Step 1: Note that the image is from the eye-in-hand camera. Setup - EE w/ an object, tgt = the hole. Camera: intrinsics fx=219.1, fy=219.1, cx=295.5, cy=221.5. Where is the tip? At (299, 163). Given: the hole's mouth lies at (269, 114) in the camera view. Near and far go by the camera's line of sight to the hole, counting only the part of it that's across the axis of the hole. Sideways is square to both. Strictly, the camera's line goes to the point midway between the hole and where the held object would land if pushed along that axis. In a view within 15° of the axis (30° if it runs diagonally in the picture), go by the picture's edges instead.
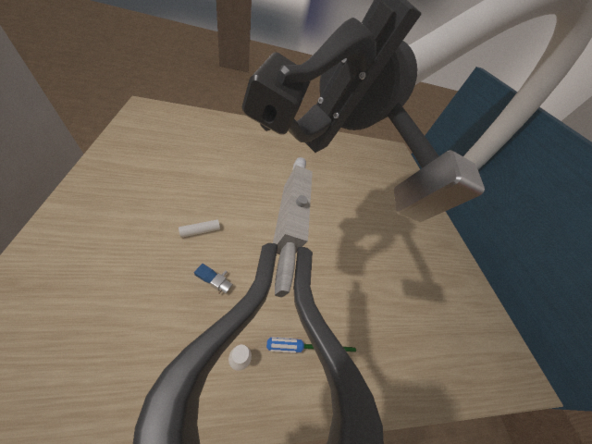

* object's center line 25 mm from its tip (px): (295, 192)
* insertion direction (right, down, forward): [0.20, -0.76, 0.62]
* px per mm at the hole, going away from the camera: 1.7
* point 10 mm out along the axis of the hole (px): (264, 123)
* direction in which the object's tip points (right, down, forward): [0.10, -0.81, 0.58]
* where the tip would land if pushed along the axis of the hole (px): (300, 161)
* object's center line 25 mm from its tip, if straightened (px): (291, 190)
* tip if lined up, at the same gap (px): (268, 116)
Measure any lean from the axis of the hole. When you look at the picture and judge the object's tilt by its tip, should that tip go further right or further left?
The tip should go further right.
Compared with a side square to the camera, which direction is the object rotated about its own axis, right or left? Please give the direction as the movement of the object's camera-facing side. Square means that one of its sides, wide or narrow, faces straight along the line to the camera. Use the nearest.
right
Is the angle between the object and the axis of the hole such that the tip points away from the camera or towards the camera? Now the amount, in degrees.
1 deg towards
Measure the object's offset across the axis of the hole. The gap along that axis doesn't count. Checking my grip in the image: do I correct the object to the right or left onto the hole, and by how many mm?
Left, 27 mm
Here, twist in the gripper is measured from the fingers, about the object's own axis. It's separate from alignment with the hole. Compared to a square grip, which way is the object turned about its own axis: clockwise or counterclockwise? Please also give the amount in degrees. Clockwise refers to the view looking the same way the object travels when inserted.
20 deg clockwise
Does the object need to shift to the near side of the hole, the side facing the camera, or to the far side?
near
